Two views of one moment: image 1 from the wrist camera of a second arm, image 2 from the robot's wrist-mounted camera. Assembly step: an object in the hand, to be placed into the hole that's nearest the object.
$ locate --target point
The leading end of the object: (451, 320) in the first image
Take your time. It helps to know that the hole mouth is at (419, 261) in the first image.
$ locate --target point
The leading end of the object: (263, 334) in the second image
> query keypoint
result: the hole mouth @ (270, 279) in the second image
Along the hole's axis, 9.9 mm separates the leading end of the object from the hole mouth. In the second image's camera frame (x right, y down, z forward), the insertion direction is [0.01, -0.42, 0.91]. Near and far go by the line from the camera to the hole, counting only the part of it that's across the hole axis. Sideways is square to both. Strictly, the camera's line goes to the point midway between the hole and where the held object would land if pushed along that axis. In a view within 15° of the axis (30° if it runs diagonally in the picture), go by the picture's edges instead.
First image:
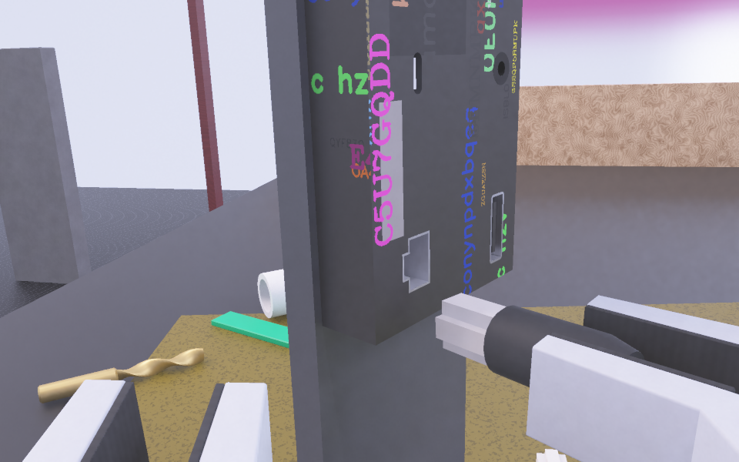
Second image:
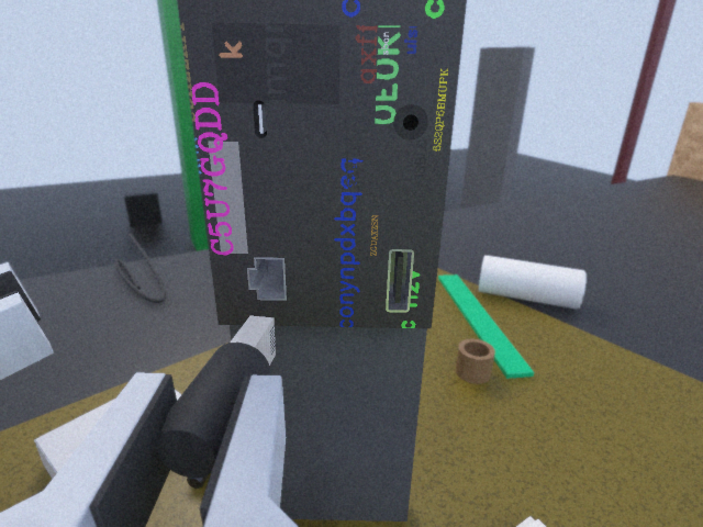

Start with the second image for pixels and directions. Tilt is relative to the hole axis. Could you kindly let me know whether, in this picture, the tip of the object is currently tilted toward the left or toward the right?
The tip is tilted toward the right.
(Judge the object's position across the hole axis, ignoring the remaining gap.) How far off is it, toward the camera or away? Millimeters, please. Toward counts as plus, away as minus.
-12 mm
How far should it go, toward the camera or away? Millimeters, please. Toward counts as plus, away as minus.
+12 mm
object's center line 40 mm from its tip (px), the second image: (192, 443)
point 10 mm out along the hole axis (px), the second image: (263, 296)
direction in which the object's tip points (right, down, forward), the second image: [0.16, -0.37, 0.91]
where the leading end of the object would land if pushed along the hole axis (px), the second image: (269, 315)
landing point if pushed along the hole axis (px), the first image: (417, 309)
